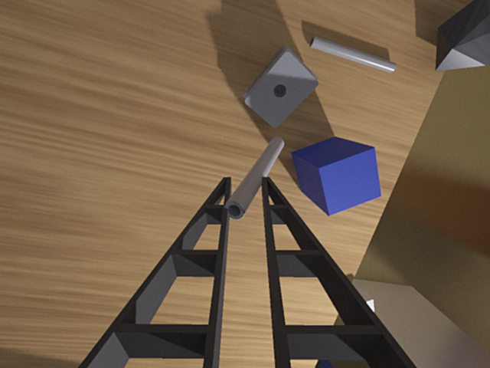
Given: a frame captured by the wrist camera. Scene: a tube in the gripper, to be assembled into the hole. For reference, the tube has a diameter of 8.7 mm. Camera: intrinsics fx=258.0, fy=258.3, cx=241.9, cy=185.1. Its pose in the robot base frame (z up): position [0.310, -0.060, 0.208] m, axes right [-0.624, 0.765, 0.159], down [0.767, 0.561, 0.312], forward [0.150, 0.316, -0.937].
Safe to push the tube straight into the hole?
No. Swing the tube's back end 12.9° right and 8.7° away from the camera, pivoting on its leading end. Move the tube 7.1 mm right and 17.1 mm toward the camera. Then slide it straight in.

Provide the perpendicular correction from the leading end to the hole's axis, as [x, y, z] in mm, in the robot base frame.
[-15.1, -9.2, 5.6]

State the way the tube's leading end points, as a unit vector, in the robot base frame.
[-0.42, 0.25, -0.87]

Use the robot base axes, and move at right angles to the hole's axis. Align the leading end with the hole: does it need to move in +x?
No

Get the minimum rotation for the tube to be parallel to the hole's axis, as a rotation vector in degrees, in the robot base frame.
[-14, -5, 5]
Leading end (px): [277, 143]
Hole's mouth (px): [280, 91]
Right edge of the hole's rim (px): [286, 89]
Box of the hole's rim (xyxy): [273, 84, 286, 97]
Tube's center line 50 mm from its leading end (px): [257, 174]
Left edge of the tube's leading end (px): [271, 143]
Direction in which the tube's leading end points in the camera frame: [0.32, -0.45, 0.83]
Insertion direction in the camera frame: [0.07, -0.56, 0.82]

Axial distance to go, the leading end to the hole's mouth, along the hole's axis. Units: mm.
Hard to tell from nearly end-on: about 57 to 81 mm. A look from the side would help.
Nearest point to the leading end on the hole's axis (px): [284, 116]
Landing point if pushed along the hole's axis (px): [274, 113]
